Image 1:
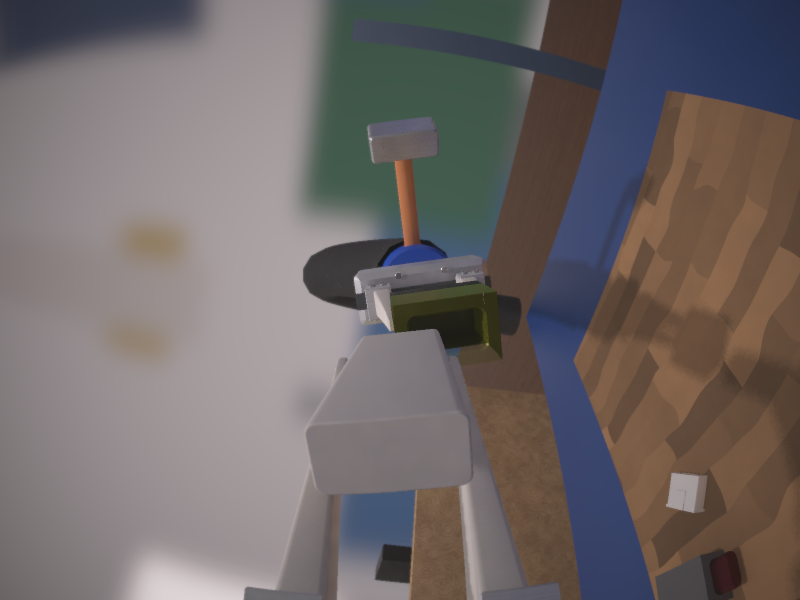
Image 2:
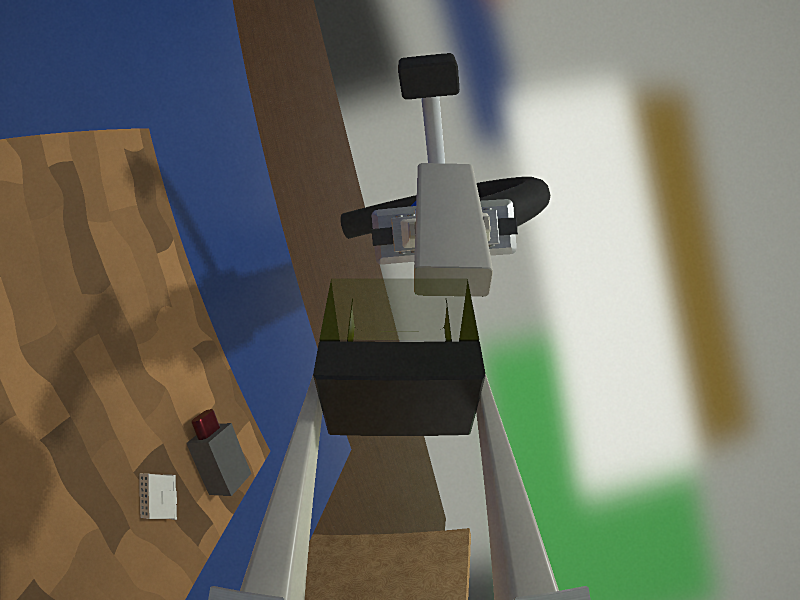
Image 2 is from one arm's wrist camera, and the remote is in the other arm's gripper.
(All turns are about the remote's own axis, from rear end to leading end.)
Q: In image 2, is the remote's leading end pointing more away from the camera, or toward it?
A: Toward
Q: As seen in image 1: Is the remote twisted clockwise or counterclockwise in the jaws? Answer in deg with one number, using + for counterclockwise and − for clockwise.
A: 6
